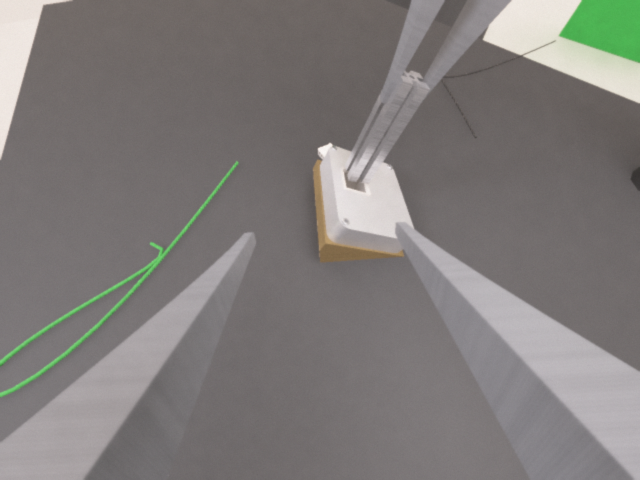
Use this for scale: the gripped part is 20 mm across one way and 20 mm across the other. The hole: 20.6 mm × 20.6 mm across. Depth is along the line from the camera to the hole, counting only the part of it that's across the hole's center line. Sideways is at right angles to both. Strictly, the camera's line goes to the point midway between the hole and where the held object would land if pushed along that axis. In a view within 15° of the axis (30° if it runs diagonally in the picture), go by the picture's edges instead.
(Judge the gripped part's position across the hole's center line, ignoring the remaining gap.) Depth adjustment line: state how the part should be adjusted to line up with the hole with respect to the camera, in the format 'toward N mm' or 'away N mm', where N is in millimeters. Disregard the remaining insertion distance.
toward 5 mm
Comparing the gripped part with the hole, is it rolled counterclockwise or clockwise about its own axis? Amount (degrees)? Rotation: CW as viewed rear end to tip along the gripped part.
3° counterclockwise
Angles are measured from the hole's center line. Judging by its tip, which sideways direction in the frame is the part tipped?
Right
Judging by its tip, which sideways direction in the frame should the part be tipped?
Left
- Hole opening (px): (356, 181)
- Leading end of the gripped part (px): (356, 174)
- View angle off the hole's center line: 57°
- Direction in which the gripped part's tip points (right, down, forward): [-0.29, 0.51, 0.81]
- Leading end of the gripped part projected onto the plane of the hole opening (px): (355, 176)
